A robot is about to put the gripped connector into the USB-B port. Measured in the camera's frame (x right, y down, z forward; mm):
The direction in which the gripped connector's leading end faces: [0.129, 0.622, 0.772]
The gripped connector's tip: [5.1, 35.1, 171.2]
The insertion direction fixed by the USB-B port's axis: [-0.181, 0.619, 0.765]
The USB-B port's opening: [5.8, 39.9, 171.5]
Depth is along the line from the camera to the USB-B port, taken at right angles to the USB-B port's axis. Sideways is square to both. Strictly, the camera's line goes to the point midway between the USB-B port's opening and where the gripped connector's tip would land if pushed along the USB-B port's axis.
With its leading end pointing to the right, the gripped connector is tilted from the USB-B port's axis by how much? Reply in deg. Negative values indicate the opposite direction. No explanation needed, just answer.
16
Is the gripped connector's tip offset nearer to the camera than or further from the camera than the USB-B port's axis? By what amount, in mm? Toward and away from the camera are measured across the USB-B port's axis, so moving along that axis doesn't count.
further, 2.7 mm
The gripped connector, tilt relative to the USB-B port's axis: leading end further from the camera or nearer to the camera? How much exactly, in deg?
further, 7 deg
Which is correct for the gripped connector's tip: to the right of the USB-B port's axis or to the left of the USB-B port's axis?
left
